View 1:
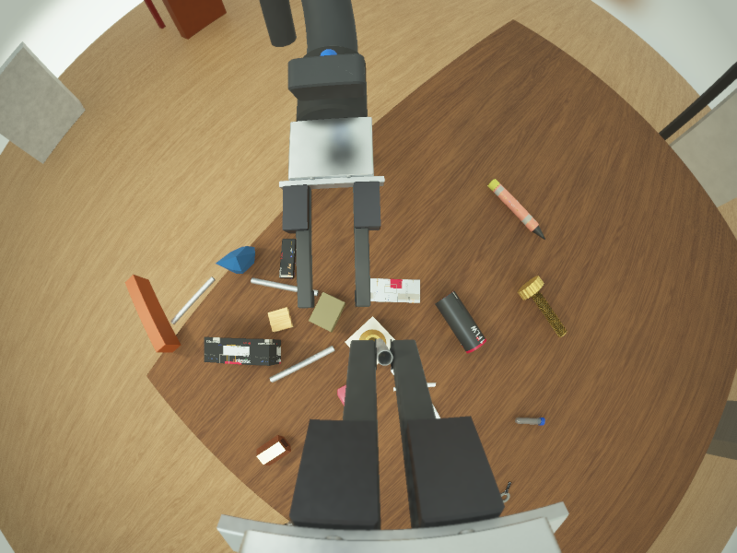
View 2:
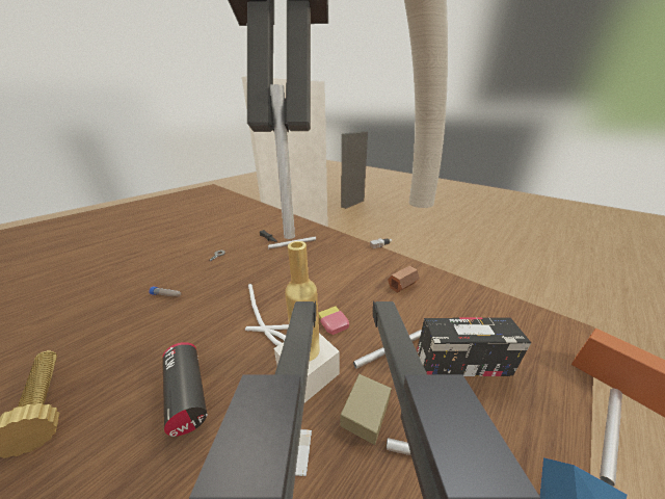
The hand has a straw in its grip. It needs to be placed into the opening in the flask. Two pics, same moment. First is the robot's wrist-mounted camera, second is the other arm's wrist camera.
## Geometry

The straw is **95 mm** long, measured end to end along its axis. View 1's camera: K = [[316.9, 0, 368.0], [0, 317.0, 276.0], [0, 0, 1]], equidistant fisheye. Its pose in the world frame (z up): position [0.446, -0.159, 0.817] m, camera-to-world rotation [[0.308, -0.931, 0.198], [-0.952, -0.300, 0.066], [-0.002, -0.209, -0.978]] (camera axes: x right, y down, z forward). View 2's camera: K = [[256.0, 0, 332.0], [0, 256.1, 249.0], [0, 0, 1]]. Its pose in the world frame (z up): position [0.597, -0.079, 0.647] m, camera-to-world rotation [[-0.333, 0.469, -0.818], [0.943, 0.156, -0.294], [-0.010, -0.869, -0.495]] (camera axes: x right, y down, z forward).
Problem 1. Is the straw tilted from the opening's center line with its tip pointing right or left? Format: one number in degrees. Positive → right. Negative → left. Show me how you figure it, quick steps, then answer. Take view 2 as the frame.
Tip at (289, 236)
50 mm back along its center line: (283, 166)
If it were straight, that would be at (282, 167)
The difference has a component of 1.4 px right
At about 1.56 px/mm, that's 1.4 / 1.56 = 0.9 mm
Its rear end leans asin(0.9 / 50) = 1° that way, so its tip points left
Final answer: -1

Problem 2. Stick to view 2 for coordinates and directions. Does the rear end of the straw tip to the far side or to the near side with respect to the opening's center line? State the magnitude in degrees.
4° to the far side

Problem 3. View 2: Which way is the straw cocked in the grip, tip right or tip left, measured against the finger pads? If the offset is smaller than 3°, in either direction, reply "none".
none

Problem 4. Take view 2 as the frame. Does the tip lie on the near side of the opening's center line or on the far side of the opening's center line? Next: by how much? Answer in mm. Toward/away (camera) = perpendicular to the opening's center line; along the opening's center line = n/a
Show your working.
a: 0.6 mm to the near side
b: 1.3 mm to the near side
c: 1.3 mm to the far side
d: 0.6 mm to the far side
Tip at (289, 236), opening at (296, 245)
Gap along the axis ≈ 6.7 mm
Pushed straight in, it lands at (290, 244)
Its miss has a component of 0.8 px to the far side
Scale that way ≈ 0.63 px/mm
Offset = 0.8 / 0.63 = 1.3 mm
Final answer: c

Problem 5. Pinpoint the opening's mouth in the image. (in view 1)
(373, 343)

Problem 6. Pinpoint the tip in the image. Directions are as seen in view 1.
(379, 343)

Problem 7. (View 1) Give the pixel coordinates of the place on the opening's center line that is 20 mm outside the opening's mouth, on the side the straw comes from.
(373, 343)

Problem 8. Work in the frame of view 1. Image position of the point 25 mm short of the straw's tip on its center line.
(380, 346)

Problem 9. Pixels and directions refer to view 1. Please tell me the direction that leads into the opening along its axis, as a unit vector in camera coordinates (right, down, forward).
[0.00, 0.21, 0.98]

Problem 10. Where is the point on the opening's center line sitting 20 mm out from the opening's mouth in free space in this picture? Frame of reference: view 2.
(294, 220)

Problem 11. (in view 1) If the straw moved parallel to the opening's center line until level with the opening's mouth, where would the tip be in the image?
(379, 343)
